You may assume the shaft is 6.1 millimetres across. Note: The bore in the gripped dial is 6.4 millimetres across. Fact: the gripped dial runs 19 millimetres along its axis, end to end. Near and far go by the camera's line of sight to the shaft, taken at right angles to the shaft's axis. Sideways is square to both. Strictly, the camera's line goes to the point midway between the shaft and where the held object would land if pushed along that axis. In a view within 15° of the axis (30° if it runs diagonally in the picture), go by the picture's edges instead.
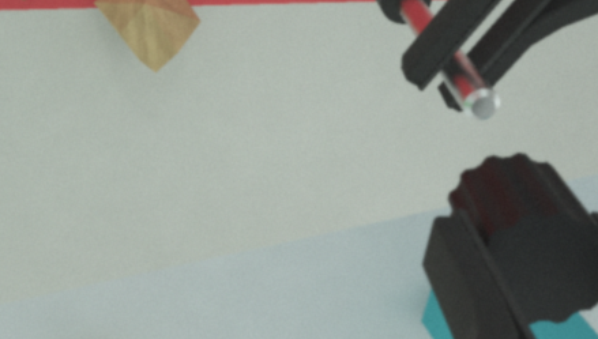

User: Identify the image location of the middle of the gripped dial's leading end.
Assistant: (506, 203)

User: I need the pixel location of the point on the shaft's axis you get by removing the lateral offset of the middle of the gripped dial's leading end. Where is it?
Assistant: (522, 161)

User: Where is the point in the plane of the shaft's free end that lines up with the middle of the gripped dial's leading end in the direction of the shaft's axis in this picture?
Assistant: (470, 145)

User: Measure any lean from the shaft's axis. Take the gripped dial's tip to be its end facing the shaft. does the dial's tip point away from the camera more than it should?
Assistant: yes

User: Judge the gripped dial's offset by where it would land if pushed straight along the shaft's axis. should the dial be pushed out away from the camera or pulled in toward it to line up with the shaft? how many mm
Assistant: pulled in toward the camera, 5.5 mm

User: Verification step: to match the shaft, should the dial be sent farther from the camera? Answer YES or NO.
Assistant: NO

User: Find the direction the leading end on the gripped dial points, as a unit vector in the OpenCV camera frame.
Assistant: [0.17, -0.40, 0.90]

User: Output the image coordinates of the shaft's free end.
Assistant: (483, 107)

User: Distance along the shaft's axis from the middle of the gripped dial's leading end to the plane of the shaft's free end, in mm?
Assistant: 19.4 mm

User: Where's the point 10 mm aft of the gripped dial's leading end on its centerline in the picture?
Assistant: (524, 236)
